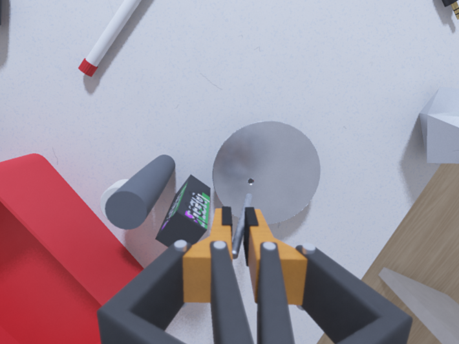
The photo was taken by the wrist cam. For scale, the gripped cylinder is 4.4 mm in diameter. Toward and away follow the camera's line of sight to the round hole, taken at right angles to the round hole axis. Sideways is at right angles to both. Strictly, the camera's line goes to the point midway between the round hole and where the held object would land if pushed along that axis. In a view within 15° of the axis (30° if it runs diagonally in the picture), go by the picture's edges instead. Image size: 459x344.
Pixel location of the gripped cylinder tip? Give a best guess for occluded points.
[249, 195]

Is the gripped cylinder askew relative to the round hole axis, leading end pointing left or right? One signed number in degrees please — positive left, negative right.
-13

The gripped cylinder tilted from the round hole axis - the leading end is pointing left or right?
Right

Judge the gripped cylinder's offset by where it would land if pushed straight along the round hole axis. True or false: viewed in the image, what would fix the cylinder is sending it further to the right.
True

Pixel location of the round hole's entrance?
[250, 181]

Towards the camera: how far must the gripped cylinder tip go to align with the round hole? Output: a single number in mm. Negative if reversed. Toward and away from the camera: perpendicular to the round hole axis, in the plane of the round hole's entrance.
0.9

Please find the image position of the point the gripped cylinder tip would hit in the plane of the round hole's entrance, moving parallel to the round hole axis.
[245, 184]

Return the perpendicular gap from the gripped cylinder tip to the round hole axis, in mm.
5.1

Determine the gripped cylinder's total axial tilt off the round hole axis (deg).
13
